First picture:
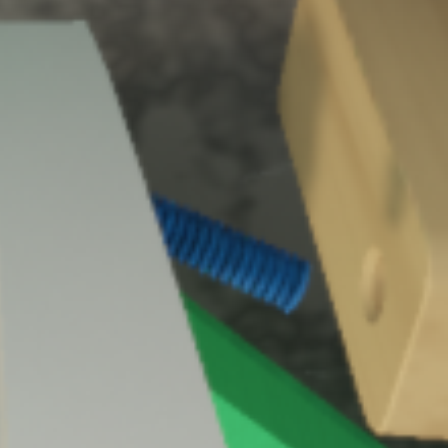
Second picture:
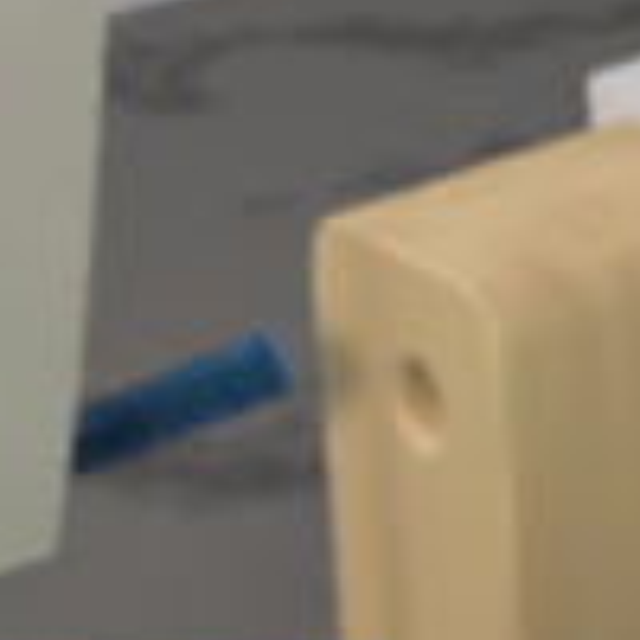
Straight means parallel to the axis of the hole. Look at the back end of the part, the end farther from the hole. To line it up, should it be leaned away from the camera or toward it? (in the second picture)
Toward it
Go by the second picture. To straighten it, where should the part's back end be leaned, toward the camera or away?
It should be leaned toward the camera.
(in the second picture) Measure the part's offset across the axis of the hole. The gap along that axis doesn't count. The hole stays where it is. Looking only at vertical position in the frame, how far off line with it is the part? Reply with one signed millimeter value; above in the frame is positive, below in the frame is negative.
+6.9 mm
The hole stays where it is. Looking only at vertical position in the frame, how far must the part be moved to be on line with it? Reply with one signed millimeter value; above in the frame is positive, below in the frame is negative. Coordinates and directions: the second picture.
-6.9 mm
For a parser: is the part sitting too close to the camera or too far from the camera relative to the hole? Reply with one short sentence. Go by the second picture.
It is too far from the camera.
